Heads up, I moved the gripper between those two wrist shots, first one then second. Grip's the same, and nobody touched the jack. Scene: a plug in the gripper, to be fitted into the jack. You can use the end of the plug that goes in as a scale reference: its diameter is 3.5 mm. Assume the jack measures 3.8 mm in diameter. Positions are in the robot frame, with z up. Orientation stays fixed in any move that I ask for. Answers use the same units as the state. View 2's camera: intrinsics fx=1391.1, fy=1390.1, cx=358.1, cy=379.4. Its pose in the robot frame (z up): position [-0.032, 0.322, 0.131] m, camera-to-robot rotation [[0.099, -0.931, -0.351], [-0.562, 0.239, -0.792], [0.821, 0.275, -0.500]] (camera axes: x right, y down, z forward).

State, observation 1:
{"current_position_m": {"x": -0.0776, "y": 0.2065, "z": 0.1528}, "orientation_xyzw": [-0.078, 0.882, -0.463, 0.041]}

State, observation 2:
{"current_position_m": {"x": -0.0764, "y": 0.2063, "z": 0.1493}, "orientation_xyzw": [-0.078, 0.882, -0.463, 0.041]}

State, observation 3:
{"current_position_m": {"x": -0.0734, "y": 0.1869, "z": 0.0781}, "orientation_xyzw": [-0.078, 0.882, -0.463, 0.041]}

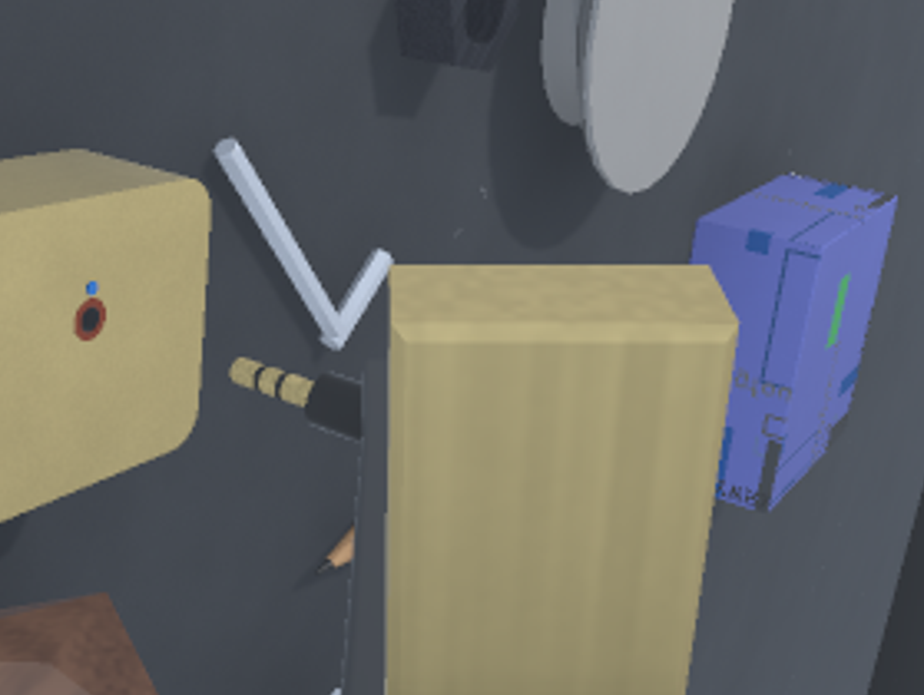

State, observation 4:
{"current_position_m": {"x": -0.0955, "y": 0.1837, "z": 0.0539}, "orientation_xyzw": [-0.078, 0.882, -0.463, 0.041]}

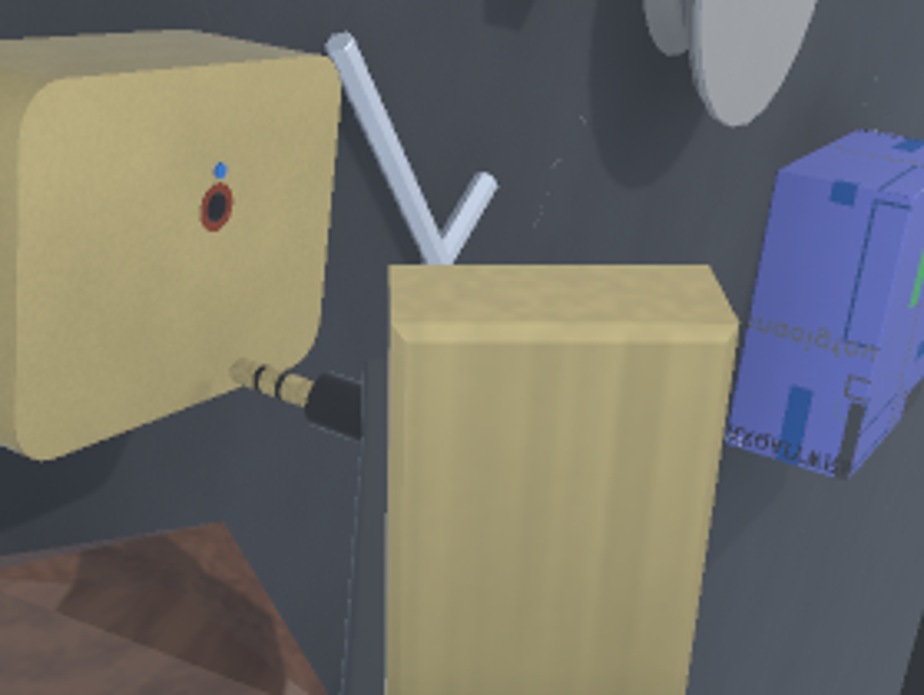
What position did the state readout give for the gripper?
{"x": -0.0955, "y": 0.1837, "z": 0.0539}

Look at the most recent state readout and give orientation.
[-0.078, 0.882, -0.463, 0.041]

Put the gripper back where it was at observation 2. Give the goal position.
{"x": -0.0764, "y": 0.2063, "z": 0.1493}

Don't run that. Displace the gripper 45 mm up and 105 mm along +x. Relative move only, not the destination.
{"x": 0.1050, "y": 0.0000, "z": 0.0450}
